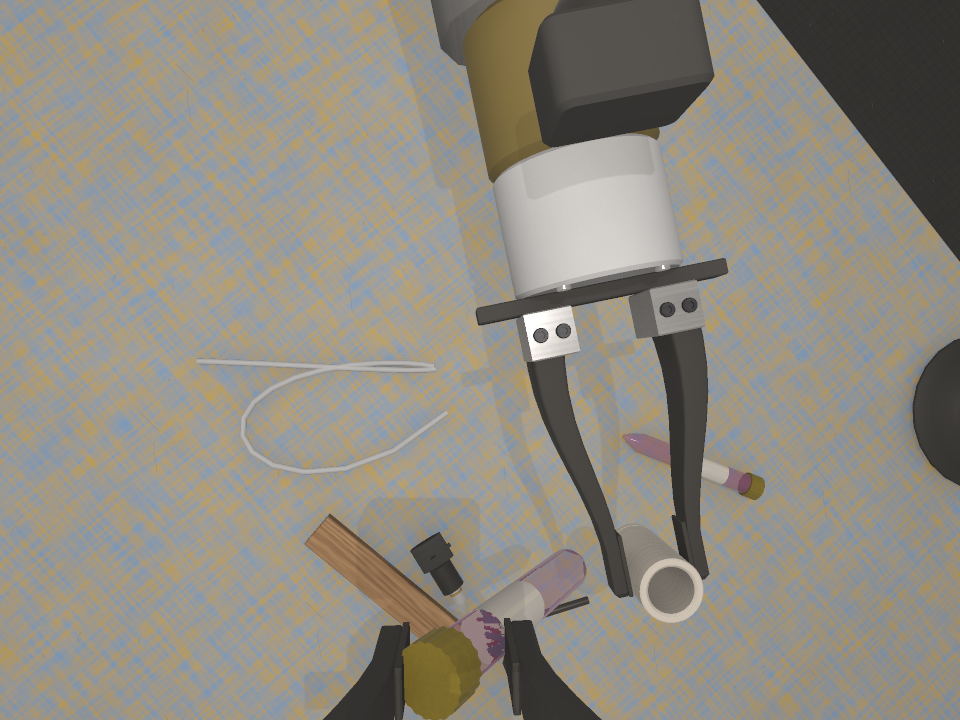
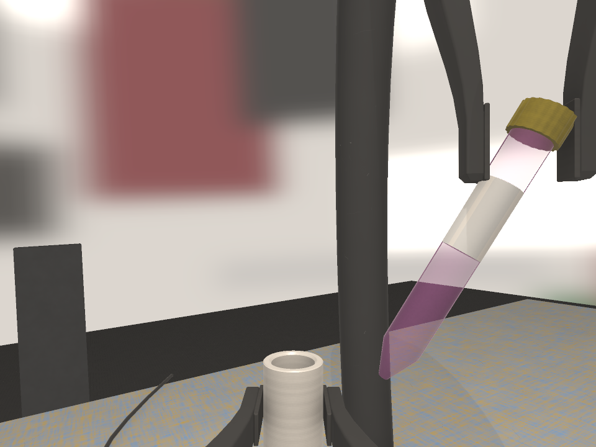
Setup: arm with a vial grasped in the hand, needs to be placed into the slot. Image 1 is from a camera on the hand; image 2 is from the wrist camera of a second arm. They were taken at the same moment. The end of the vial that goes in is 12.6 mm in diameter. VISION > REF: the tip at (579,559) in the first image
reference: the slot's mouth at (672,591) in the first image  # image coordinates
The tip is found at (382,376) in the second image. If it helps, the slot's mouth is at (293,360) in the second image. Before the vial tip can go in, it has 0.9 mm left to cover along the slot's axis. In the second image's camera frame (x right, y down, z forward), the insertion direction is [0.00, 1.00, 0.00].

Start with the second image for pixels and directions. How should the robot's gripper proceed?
Tilt the vial's tail end 30° to the left and 5° further from the camera, pivoting on its tip. Shift the vial 31 mm to the left and 15 mm further from the camera. Then guide it straight in.
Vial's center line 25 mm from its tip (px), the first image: (552,580)
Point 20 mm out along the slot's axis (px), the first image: (694,614)
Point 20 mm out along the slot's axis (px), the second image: (293,306)
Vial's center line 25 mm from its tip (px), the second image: (422,312)
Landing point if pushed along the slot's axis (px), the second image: (382,379)
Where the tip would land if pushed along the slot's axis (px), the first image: (578,558)
